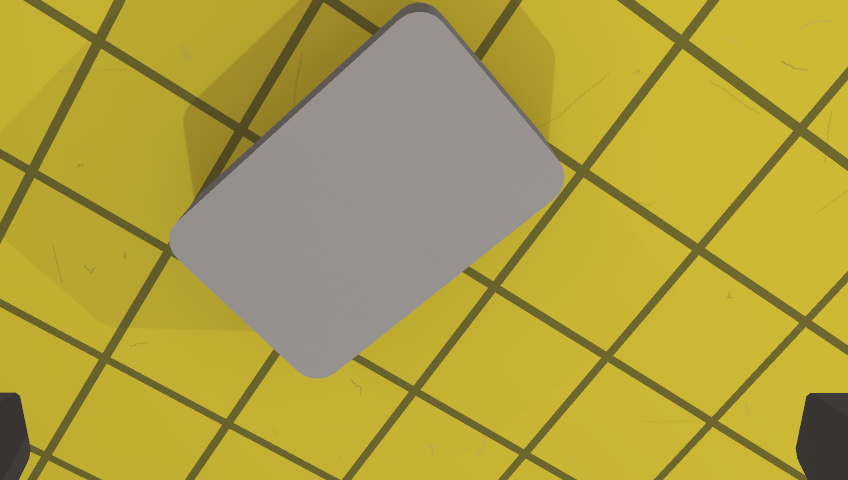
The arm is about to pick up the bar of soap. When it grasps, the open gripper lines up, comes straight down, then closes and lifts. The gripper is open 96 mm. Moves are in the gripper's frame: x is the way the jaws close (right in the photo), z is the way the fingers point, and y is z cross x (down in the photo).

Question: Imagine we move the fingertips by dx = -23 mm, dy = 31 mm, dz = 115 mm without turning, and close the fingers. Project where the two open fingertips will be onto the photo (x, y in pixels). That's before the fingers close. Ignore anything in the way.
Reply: (152, 277) and (505, 278)

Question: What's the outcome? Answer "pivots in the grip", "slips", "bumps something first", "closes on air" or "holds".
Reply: slips
